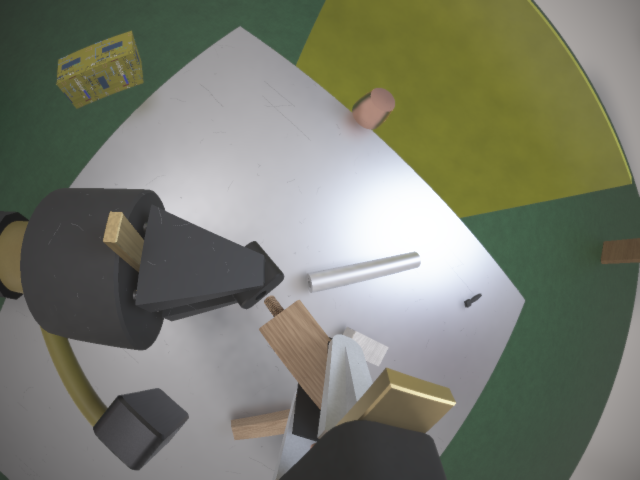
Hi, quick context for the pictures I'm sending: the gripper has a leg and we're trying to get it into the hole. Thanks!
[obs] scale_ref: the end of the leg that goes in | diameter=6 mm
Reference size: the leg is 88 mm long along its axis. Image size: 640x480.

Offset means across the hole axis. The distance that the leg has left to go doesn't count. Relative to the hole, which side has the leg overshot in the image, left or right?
Right
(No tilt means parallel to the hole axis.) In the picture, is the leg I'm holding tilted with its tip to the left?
No
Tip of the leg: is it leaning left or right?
Right.
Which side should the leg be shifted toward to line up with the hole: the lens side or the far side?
the far side
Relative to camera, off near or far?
Near
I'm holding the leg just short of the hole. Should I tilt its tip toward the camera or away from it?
Toward the camera.
